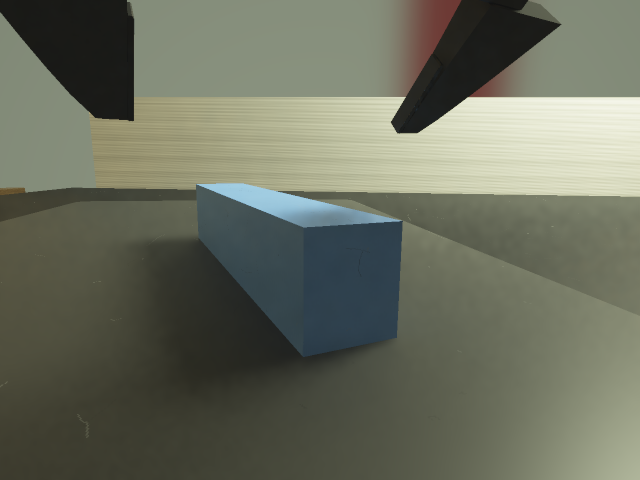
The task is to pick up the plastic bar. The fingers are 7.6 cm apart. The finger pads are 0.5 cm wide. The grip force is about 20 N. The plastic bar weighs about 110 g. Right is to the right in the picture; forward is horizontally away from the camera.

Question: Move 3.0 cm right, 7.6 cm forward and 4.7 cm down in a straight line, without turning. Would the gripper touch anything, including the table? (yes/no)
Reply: yes
